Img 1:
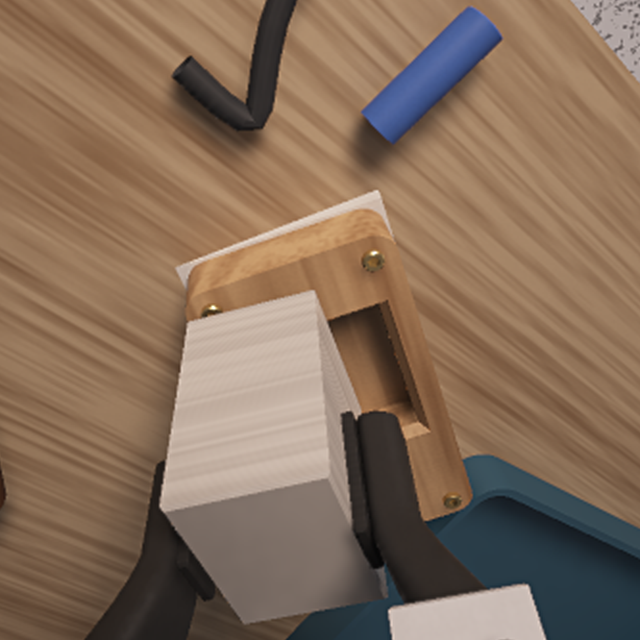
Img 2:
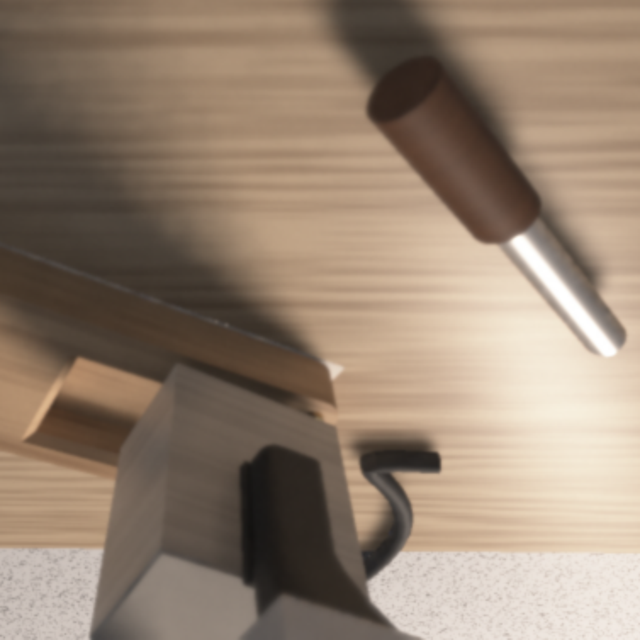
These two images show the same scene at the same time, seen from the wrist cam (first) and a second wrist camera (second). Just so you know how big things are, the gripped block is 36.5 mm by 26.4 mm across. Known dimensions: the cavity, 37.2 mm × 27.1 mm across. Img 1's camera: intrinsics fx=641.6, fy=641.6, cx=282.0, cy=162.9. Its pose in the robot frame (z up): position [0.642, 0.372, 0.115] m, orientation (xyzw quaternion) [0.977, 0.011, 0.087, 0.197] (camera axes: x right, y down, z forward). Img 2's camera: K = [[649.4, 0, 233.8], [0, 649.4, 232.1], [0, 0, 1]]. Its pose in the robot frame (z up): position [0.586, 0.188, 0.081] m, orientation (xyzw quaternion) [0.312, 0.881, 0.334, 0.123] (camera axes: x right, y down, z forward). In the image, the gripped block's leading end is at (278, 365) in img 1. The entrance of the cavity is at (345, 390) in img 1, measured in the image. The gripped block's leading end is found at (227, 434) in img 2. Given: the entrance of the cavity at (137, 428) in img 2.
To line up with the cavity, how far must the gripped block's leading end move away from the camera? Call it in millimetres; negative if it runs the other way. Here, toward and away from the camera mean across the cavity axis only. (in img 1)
14.1

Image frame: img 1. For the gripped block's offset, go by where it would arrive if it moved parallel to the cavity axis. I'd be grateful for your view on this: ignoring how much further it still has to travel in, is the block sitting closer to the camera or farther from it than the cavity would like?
closer

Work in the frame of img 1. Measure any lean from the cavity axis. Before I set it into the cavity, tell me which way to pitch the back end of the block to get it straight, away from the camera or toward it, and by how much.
Toward the camera by 5.1°

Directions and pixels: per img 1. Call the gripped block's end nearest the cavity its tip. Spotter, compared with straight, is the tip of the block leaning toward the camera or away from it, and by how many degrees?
Toward the camera, 5.1°

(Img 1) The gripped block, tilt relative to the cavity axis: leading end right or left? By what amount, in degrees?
5.3° right

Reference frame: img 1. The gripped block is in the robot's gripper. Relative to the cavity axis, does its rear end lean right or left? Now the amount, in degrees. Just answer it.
5.3° left

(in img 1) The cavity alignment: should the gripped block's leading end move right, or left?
Right

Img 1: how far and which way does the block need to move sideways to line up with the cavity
13.1 mm right
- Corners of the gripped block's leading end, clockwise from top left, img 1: (192, 321), (312, 290), (357, 405), (250, 429)
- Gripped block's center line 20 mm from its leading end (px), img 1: (280, 449)
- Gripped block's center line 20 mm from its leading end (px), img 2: (228, 519)
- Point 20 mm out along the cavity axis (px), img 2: (128, 518)
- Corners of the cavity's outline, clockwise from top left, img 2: (77, 364), (244, 417), (188, 481), (32, 439)
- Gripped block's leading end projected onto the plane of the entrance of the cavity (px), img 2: (227, 420)
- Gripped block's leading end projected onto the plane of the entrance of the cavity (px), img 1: (277, 354)

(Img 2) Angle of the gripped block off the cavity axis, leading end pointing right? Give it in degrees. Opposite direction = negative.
1.3

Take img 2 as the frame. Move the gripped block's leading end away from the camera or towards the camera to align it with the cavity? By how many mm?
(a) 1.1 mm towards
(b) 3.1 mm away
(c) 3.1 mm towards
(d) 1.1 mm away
b

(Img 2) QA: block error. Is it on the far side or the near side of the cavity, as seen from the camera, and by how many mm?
Near side, 3.1 mm
